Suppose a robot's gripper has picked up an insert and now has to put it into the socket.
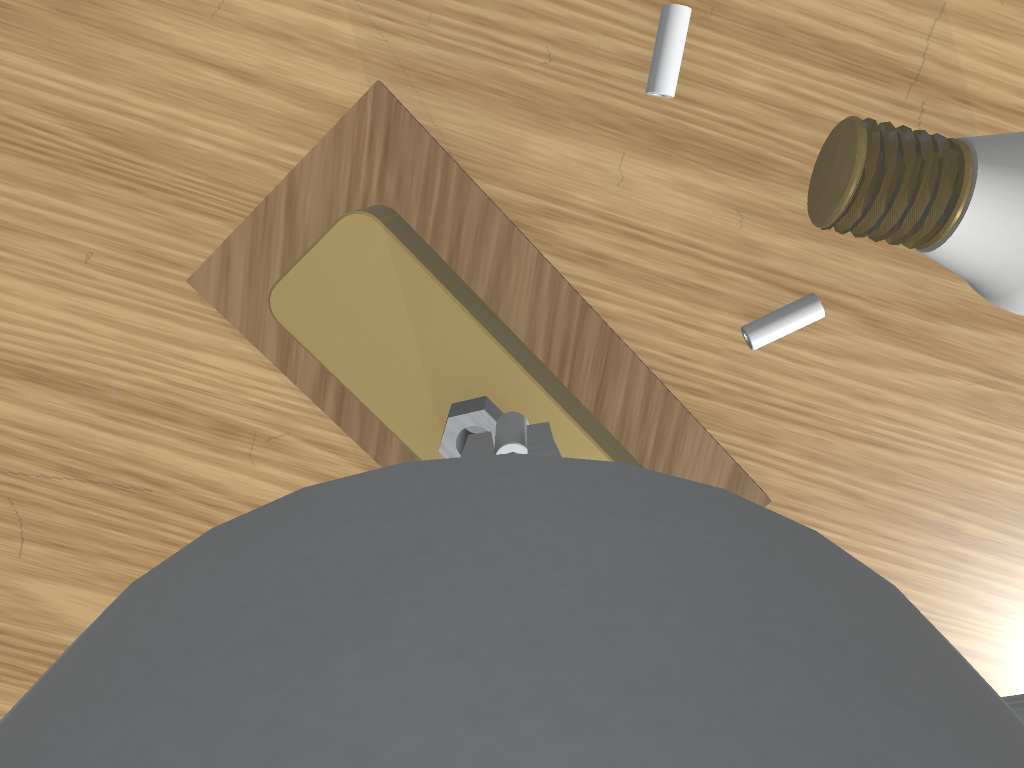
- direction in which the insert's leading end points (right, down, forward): [0.00, -0.25, 0.97]
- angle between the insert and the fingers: 0°
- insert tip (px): (512, 427)

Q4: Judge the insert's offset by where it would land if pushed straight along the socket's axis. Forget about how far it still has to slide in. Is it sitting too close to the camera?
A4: Yes

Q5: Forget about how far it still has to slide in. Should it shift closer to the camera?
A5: No
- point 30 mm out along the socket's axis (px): (466, 498)
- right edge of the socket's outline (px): (492, 444)
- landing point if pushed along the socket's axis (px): (512, 422)
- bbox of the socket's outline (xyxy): [455, 426, 492, 460]
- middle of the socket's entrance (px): (474, 443)
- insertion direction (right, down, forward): [0.00, -0.25, 0.97]
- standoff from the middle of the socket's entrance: 4 mm
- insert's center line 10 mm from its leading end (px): (512, 443)
